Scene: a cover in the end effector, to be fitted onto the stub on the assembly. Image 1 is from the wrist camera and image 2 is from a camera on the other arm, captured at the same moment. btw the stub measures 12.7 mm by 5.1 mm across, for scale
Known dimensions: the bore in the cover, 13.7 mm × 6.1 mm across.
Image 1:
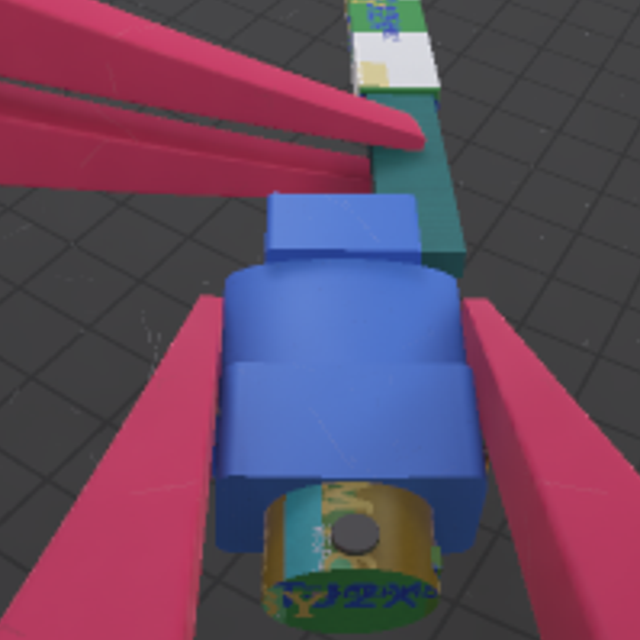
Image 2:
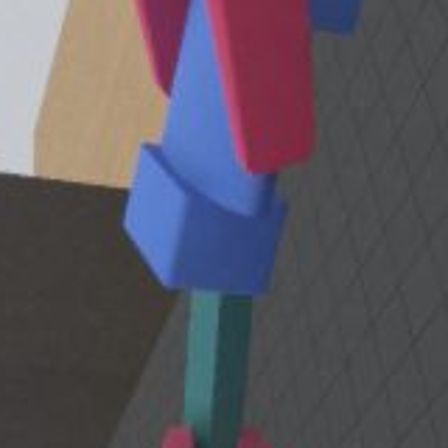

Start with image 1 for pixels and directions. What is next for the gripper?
Tilt the cover's back end 9.7° nearer to the camera, pivoting on its leading end. Move the cover 11.9 mm to the right and 11.3 mm further from the camera. Then guide it straight on.
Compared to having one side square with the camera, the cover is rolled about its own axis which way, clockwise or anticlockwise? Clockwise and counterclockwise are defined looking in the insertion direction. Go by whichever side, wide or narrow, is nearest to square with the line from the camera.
Clockwise
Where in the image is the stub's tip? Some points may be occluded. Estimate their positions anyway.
(423, 265)
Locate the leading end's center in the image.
(339, 228)
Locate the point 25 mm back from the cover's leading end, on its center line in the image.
(343, 352)
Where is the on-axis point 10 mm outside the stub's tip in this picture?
(429, 302)
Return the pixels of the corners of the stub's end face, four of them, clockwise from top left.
(383, 251), (466, 251), (462, 278), (380, 278)
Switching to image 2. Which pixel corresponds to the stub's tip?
(225, 245)
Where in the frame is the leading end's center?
(191, 259)
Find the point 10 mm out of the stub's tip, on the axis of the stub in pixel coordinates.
(229, 180)
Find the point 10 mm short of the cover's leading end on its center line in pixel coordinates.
(208, 187)
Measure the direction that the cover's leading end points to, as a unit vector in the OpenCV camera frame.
[-0.20, 0.97, 0.10]
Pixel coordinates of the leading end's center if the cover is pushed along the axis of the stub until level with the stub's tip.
(189, 288)
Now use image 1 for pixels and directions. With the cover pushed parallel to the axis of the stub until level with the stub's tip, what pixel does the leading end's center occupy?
(338, 213)
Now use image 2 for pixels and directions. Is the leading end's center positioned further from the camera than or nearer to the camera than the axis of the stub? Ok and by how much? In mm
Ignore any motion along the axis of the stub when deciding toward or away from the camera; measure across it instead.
15.8 mm nearer
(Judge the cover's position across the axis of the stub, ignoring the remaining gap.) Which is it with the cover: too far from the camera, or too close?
Too close to the camera, 15.8 mm.
